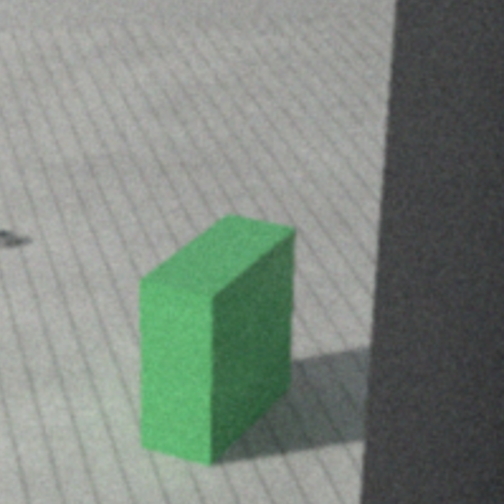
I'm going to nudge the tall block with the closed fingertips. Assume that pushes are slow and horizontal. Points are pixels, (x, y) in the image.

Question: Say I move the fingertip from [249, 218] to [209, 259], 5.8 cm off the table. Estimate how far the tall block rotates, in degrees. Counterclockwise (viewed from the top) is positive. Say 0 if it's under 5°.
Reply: 9
